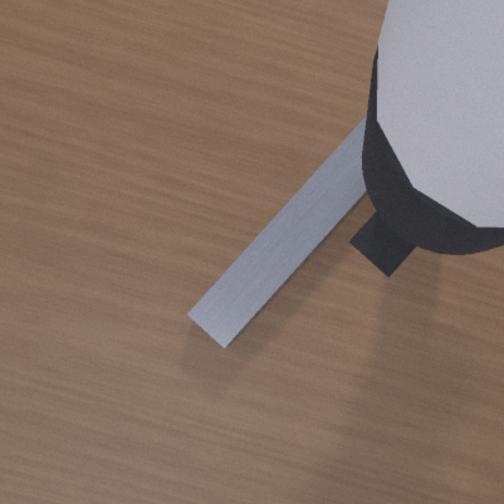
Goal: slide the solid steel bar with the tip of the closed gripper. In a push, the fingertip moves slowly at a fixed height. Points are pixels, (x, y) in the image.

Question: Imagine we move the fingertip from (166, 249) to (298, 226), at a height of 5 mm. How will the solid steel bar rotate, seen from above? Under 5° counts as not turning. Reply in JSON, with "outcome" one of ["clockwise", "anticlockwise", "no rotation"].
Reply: {"outcome": "anticlockwise"}
